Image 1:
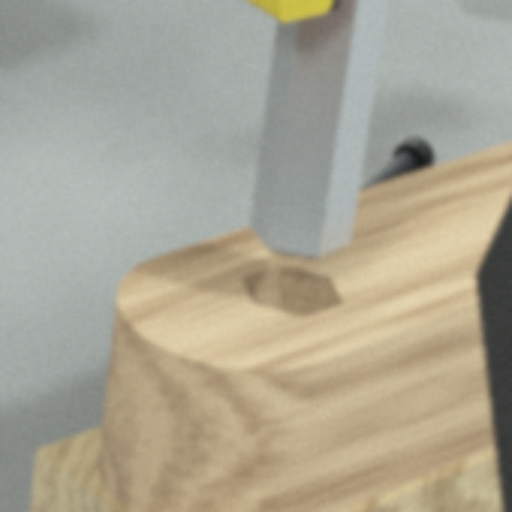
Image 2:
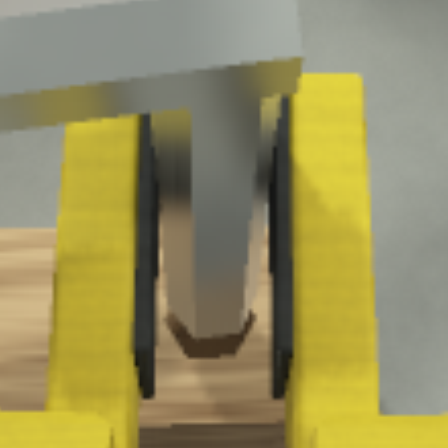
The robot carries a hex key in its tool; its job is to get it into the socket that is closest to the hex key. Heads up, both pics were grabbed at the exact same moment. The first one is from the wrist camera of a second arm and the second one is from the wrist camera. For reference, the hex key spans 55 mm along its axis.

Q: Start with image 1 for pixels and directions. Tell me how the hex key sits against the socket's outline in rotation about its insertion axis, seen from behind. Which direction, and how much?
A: Counterclockwise, 8 degrees
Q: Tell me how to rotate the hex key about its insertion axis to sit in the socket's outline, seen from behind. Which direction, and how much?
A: Clockwise, 8 degrees
